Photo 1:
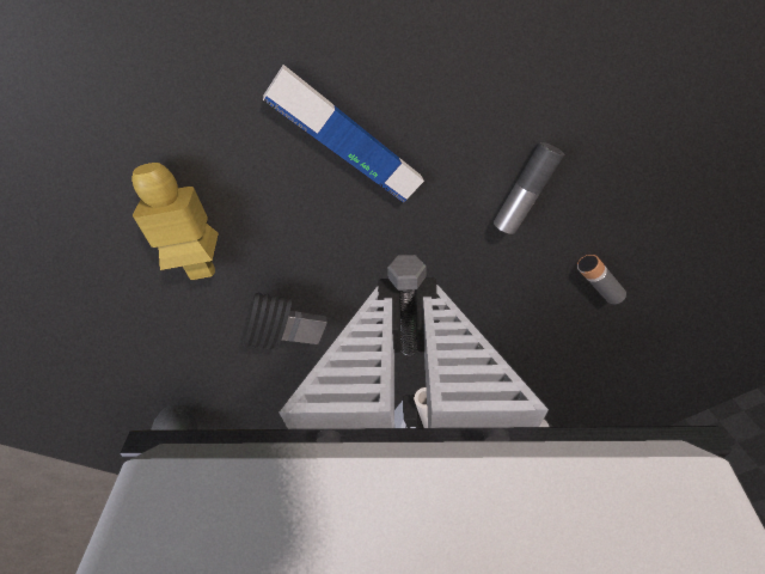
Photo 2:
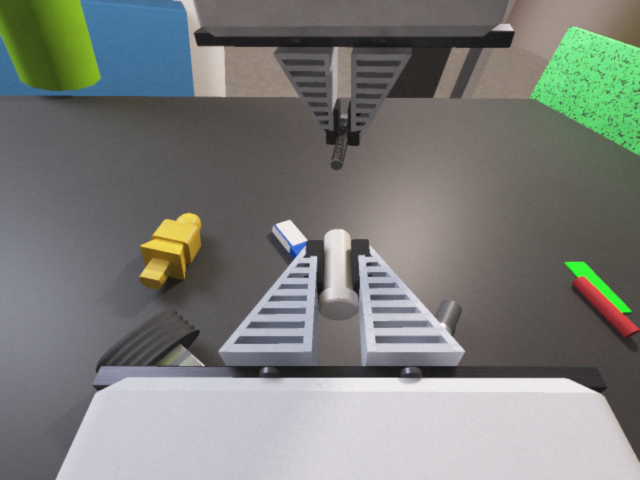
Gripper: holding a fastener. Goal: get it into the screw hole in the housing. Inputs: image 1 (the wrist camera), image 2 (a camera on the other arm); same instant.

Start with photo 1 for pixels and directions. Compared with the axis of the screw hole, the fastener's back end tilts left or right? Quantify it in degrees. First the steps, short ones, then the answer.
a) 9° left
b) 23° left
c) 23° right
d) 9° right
Tip at (409, 349)
30 mm back along its center line: (407, 293)
If it were straight, that would be at (392, 294)
The difference has a component of 14.8 px right
At about 3.32 px/mm, that's 14.8 / 3.32 = 4.5 mm
Its back end leans asin(4.5 / 30) = 9° that way, so its tip points left
=> d
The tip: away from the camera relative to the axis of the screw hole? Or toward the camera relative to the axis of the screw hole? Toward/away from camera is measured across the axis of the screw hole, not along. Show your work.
Photo 1: tip at (409, 349), screw hole at (425, 397)
Photo 2: tip at (336, 165), screw hole at (337, 238)
Let g be the gap along the axis, d the offset away from photo 1's camera, and s the offset to the right in photo 1
s ≈ -0.6 mm
In photo 1 it looks 17.5 mm out along the axis: 0.46 g + 0.89 d = 17.5
In photo 2 it looks 34.0 mm out along the axis: 0.72 g - 0.68 d - 0.15 s = 34.0
Solving: g = 44.1 mm, d = -3.1 mm
=> toward
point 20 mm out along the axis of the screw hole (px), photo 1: (418, 374)
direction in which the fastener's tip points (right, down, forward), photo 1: [0.06, 0.67, 0.74]
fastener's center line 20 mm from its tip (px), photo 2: (341, 142)
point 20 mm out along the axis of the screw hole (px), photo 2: (336, 204)
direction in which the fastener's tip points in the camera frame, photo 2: [-0.17, 0.72, -0.68]
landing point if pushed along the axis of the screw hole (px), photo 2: (337, 232)
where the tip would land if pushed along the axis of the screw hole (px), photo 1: (426, 404)
